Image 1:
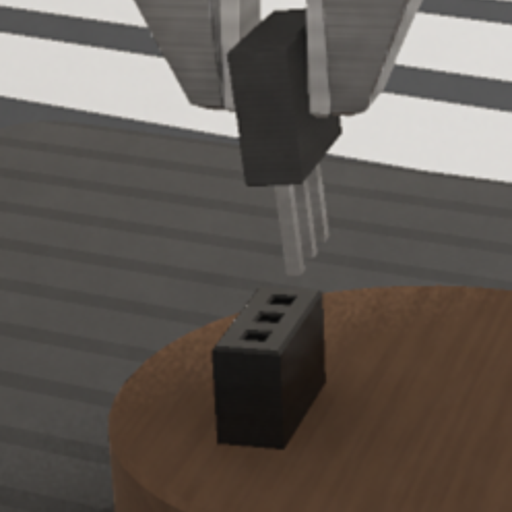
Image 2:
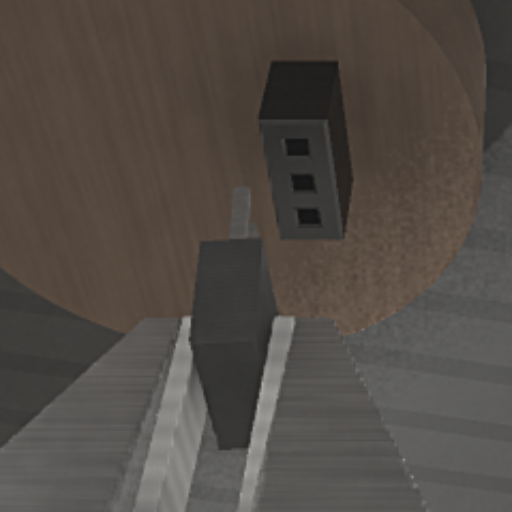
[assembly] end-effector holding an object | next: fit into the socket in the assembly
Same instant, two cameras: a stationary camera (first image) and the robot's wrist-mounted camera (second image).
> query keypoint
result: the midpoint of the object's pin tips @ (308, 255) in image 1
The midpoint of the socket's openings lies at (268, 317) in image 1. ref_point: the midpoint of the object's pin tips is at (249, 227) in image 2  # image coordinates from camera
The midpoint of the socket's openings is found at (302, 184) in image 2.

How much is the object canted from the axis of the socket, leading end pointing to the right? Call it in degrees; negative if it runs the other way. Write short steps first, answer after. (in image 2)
Leading end at (249, 227)
20 mm back along its center line: (239, 365)
If it were straight, that would be at (219, 365)
The difference has a component of 19.7 px to the right
At about 10.48 px/mm, that's 19.7 / 10.48 = 1.9 mm
Its tail end leans asin(1.9 / 20) = 5° that way, so its leading end points to the left
=> -5
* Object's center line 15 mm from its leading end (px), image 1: (290, 116)
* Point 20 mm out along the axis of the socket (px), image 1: (260, 137)
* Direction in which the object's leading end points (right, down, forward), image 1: [0.13, 0.89, 0.44]
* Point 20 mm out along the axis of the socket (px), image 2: (278, 311)
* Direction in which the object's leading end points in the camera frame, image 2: [-0.10, -0.72, 0.69]
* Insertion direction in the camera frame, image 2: [0.00, -0.72, 0.70]
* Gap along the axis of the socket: 7.4 mm
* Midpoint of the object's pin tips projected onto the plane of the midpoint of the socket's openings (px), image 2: (259, 183)
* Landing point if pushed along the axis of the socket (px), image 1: (310, 320)
